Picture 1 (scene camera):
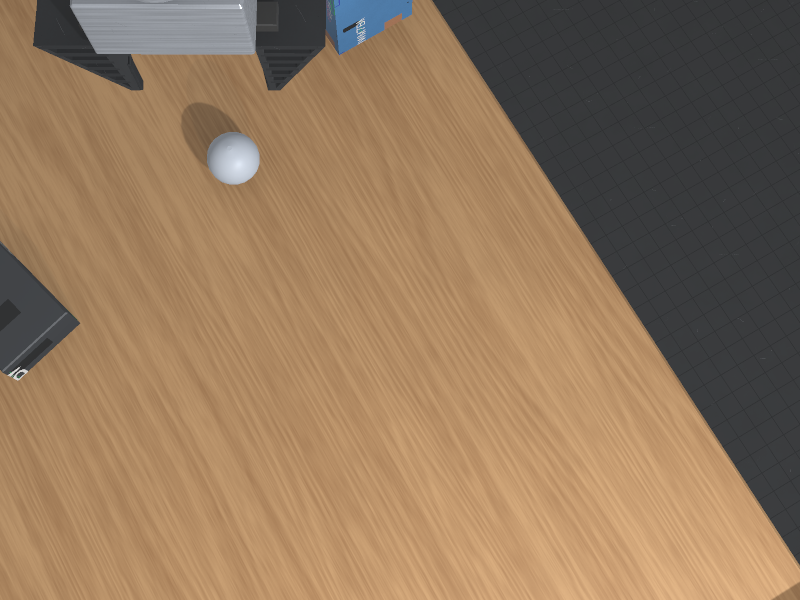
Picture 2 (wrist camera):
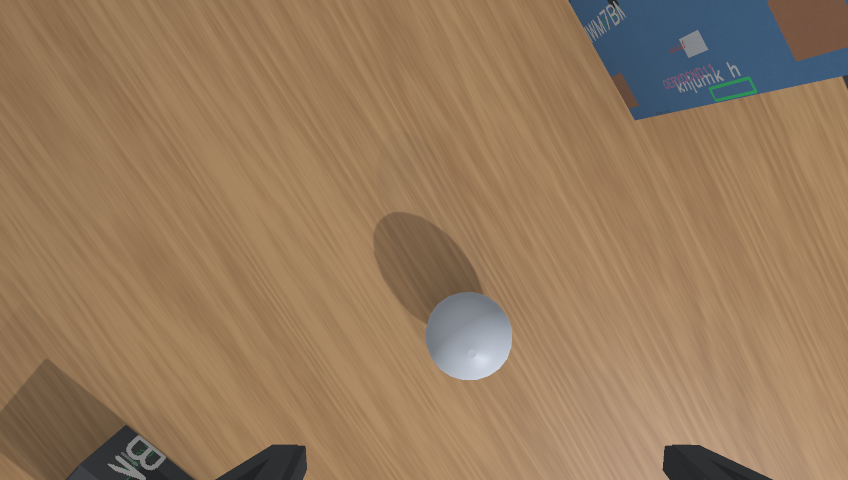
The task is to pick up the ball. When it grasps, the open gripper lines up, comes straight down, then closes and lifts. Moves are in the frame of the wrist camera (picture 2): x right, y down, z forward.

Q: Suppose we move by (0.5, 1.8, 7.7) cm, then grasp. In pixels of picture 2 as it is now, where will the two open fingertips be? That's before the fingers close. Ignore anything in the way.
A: (378, 402) and (559, 401)

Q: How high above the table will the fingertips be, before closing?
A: 2.0 cm

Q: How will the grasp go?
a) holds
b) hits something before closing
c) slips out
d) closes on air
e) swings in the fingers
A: d

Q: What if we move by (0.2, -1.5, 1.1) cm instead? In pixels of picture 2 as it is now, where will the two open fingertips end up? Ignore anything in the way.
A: (332, 358) and (645, 357)

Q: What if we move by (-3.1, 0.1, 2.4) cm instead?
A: (200, 411) and (472, 410)

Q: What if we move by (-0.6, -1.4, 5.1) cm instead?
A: (332, 325) and (549, 324)
